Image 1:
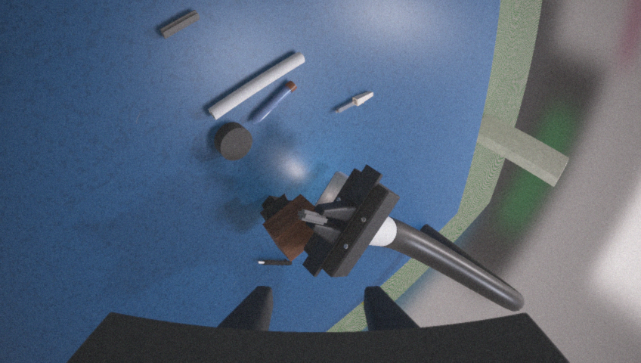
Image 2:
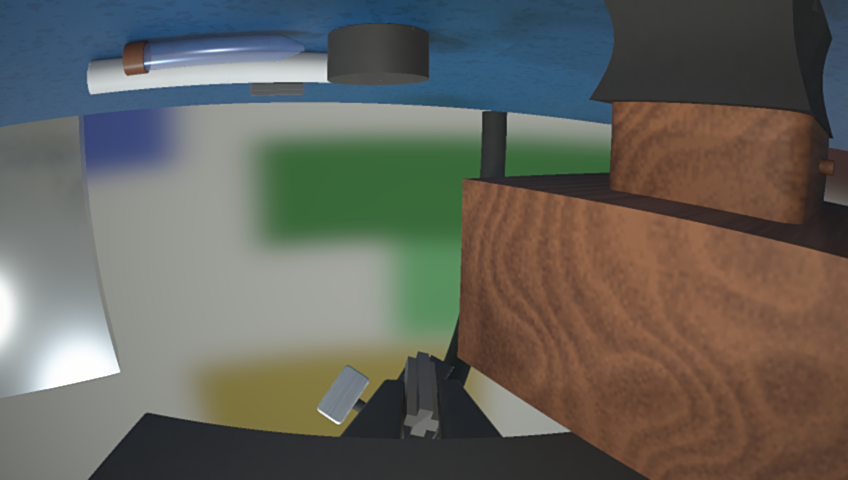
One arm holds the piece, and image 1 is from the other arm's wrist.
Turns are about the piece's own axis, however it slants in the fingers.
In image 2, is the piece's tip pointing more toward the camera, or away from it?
away

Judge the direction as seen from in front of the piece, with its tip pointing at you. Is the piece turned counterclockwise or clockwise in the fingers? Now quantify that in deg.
16° counterclockwise

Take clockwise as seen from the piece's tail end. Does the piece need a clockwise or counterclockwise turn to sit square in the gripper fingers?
counterclockwise
